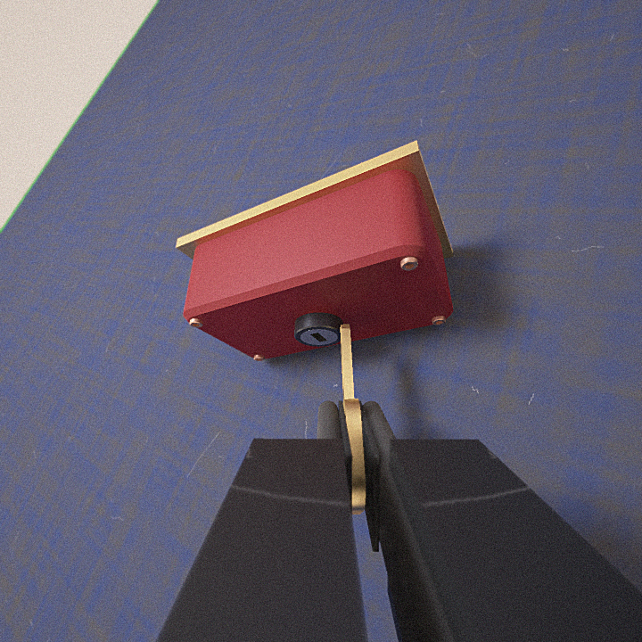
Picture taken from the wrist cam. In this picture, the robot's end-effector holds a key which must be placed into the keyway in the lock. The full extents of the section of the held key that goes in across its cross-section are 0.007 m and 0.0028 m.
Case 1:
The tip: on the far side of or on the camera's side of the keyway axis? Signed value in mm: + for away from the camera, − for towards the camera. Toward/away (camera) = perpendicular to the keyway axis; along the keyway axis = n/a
-9
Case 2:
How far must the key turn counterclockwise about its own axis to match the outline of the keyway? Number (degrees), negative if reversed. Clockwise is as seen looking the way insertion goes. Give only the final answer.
27.1
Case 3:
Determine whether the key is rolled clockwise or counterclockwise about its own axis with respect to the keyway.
clockwise
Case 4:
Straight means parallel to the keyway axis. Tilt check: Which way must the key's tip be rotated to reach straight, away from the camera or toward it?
The tip must be rotated 3.9° toward the camera.
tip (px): (344, 325)
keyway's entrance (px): (318, 337)
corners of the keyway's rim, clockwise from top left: (310, 334), (318, 332), (327, 340), (319, 341)
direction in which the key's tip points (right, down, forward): [-0.01, -0.86, 0.52]
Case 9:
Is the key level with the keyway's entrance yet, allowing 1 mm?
yes
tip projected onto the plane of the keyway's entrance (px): (344, 325)
